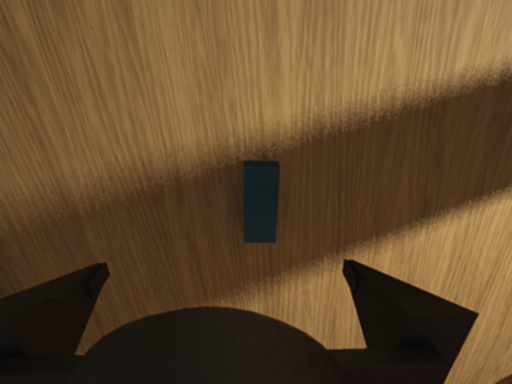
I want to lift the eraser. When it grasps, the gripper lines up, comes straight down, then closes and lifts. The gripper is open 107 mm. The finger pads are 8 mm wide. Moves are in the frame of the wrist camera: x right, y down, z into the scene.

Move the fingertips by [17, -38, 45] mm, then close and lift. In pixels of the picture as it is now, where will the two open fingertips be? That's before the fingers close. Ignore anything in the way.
[175, 186] and [345, 185]

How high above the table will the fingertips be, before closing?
6 mm

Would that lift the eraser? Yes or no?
Yes

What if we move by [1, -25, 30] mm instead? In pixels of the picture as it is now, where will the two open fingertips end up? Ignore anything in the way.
[140, 208] and [328, 206]

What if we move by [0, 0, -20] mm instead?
[79, 283] and [359, 279]
